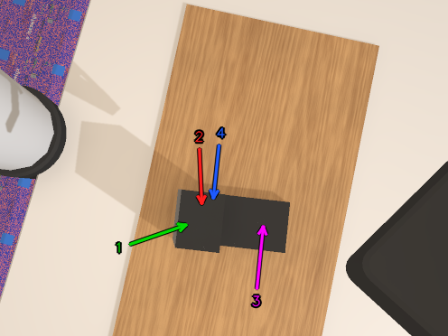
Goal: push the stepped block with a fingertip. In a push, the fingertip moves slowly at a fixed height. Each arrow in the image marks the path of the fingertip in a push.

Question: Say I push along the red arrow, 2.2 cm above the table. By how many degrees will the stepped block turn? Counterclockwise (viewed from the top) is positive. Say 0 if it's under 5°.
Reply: 19
